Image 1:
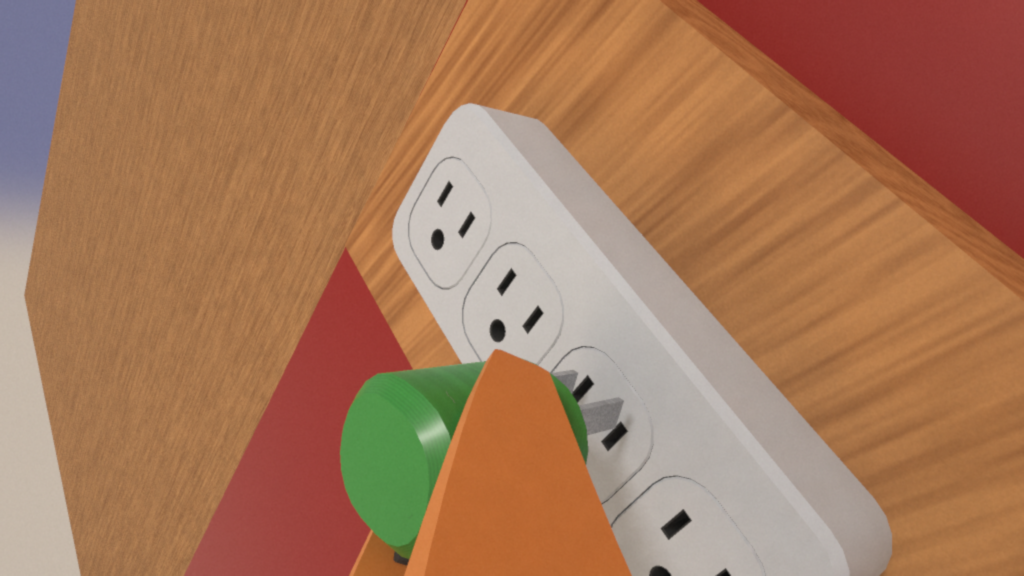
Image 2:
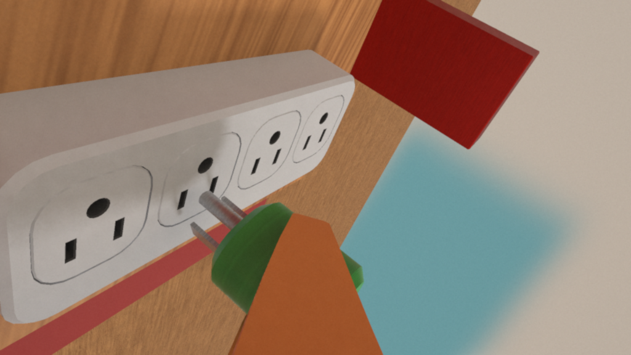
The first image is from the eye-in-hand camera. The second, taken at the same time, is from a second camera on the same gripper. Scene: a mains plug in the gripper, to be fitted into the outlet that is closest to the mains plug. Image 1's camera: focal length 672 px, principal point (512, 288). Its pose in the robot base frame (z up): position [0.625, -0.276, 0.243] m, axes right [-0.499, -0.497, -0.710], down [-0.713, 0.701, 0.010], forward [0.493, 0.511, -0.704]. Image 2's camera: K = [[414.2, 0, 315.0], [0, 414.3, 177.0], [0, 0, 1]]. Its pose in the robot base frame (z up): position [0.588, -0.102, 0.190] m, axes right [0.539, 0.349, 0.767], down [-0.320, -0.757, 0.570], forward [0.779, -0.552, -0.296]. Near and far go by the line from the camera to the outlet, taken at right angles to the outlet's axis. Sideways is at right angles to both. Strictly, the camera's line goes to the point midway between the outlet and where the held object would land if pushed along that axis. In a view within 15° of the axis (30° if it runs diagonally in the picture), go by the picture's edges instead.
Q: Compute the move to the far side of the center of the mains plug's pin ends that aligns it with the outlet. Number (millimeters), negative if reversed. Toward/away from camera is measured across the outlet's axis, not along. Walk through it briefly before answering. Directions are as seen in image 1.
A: Image 1: tip at (588, 419), outlet at (584, 426)
Image 2: tip at (206, 206), outlet at (201, 180)
Let g be the gap along the axis, d the offset away from image 1's camera, and s the offset downward in image 1
s ≈ -1.3 mm
In image 1 it looks -1.1 mm out along the axis: 0.65 g + 0.76 d + 0.01 s = -1.1
In image 2 it looks 6.3 mm out along the axis: 0.87 g - 0.16 d - 0.46 s = 6.3
Solving: g = 5.4 mm, d = -6.1 mm
=> +6.1
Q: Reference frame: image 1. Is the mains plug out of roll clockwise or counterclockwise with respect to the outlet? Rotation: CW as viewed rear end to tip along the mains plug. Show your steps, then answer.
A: Across its tip, its midline runs from (577, 453) to (598, 384)
Matched to the outlet, that would run from (567, 442) to (610, 395)
So it's rolled about 24° counterclockwise
=> counterclockwise
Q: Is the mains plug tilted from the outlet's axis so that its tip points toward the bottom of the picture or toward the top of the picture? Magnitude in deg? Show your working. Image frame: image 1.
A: Tip at (588, 419)
50 mm back along its center line: (390, 465)
If it were straight, that would be at (390, 465)
The difference has a component of 0.0 px toward the bottom of the picture
At about 6.43 px/mm, that's 0.0 / 6.43 = 0.0 mm
Its rear end leans asin(0.0 / 50) = 0° that way
=> 0°
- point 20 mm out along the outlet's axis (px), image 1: (522, 442)
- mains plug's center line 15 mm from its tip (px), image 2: (240, 235)
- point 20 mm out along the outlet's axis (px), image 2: (248, 219)
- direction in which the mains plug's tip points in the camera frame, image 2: [-0.77, -0.57, 0.30]
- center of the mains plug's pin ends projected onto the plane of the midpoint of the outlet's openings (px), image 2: (194, 196)
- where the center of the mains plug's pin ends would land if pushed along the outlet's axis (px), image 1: (603, 415)
